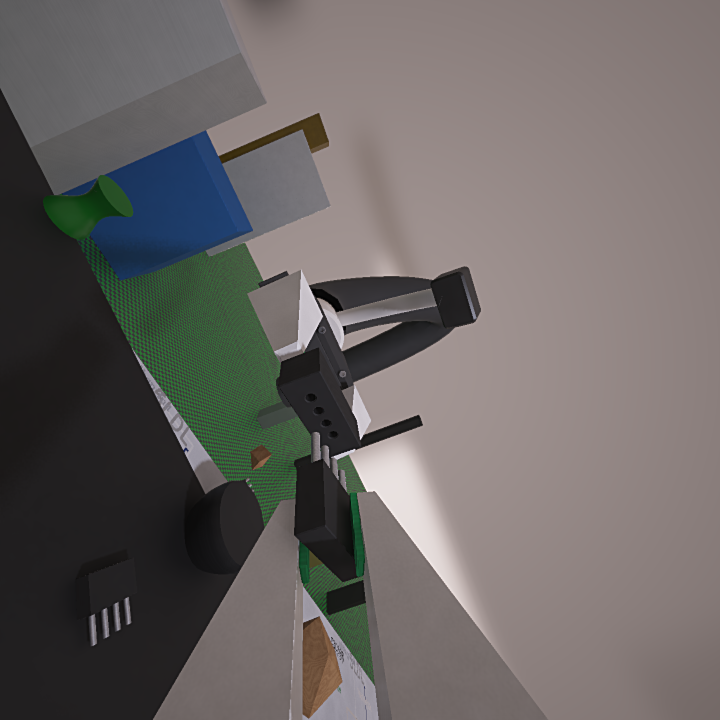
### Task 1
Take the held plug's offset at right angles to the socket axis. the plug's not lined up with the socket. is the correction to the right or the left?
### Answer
to the left
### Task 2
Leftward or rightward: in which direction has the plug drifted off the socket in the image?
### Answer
Rightward
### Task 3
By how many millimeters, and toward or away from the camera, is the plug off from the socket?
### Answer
0.9 mm away from the camera.
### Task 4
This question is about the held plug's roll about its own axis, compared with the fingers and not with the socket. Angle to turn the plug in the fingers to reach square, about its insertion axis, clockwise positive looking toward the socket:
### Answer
+22°
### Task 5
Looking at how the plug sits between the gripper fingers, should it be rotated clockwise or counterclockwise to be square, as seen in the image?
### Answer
Clockwise
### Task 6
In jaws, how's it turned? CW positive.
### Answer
-22°
